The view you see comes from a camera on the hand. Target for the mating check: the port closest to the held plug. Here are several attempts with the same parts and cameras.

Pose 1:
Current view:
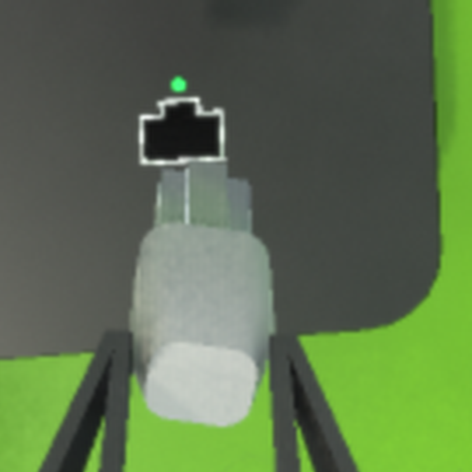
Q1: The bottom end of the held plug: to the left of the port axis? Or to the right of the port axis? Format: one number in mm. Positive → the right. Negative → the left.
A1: 2

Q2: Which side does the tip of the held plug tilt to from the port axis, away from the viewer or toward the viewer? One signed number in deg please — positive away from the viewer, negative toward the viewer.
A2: -10.0

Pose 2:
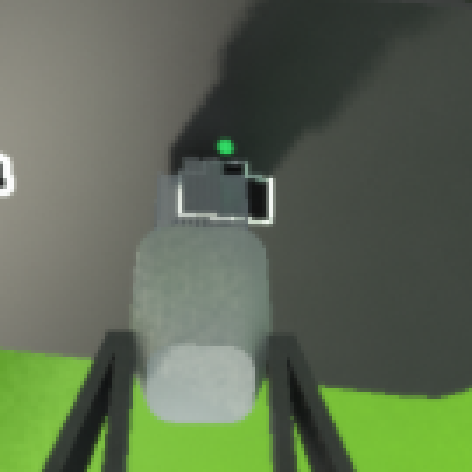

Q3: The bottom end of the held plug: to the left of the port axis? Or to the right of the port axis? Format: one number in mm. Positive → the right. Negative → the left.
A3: -3

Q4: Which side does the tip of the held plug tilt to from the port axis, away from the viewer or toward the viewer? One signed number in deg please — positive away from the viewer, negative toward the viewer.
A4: 7.5
